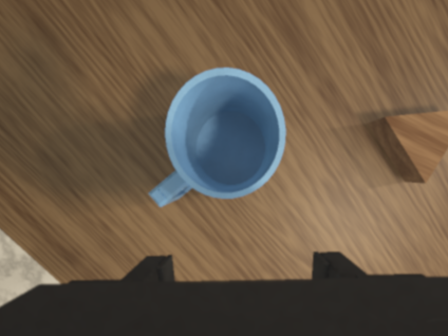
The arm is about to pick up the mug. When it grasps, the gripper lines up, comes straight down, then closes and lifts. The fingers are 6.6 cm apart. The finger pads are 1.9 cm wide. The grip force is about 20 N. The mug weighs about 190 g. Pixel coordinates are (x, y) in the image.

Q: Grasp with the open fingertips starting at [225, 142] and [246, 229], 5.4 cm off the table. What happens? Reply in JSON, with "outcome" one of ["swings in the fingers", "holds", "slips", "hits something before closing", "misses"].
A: {"outcome": "holds"}
